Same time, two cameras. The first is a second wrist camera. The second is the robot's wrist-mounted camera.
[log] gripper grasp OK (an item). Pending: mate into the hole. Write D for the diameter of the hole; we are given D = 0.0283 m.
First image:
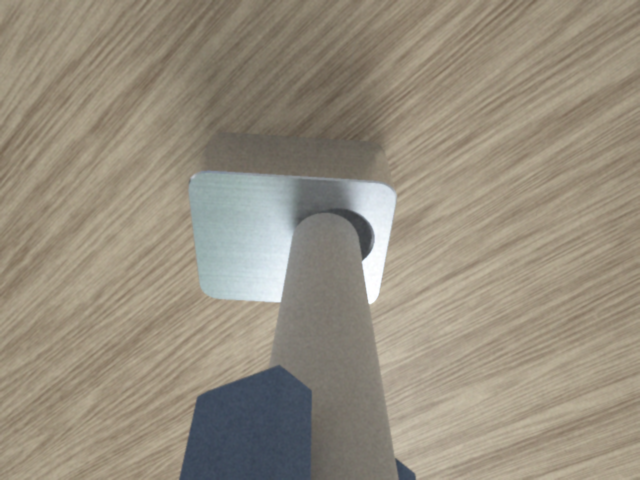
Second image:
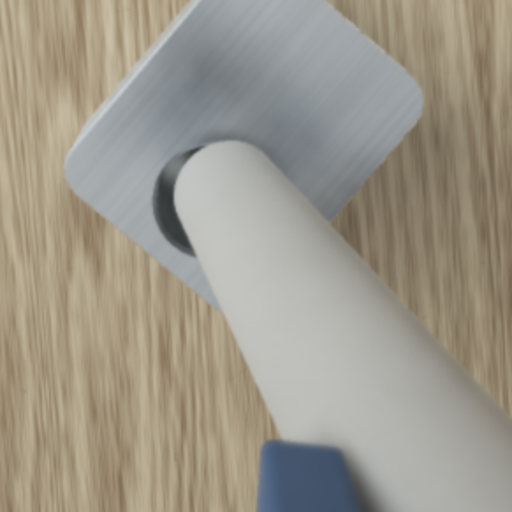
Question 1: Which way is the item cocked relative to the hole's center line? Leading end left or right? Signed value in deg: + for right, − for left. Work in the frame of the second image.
-8

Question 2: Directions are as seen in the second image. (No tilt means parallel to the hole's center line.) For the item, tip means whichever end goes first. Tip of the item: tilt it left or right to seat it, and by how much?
Right by 8°

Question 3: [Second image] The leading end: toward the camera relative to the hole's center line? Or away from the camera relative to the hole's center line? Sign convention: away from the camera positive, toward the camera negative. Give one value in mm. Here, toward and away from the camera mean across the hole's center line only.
-2.4

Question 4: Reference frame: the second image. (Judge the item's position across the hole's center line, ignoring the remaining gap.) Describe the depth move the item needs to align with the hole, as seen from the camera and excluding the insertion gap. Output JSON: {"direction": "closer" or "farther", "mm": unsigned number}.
{"direction": "farther", "mm": 2.4}

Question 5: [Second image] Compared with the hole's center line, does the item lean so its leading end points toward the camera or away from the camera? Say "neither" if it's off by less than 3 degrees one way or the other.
toward

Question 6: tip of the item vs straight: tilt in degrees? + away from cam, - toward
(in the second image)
-10°
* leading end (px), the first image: (325, 244)
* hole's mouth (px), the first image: (336, 240)
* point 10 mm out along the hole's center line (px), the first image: (337, 255)
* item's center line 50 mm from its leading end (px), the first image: (324, 314)
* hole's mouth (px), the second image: (211, 201)
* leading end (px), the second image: (226, 192)
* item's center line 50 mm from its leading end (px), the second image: (301, 303)
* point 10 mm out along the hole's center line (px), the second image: (215, 213)
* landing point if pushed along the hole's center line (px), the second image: (225, 187)
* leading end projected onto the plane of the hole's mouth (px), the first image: (325, 239)
